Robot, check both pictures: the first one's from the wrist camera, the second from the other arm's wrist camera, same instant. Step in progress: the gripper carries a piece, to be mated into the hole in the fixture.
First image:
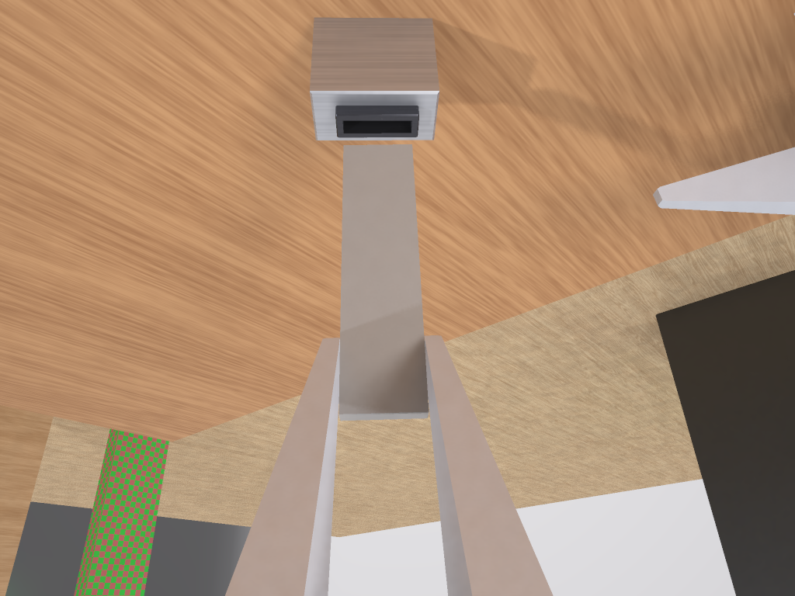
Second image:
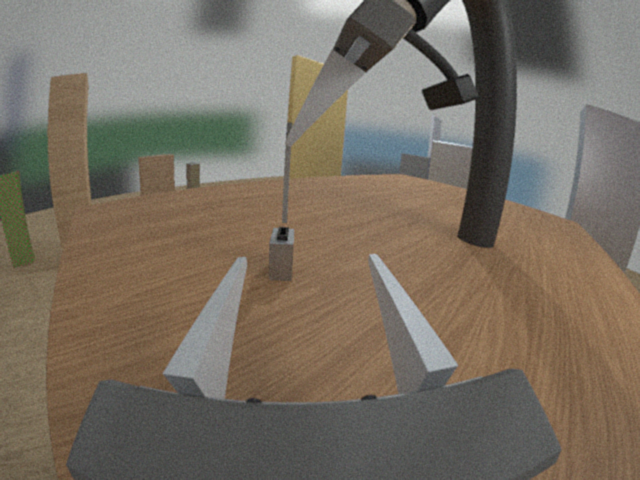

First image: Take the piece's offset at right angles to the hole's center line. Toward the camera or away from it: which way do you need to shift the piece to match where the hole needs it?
Away
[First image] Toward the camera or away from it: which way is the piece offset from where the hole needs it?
Toward
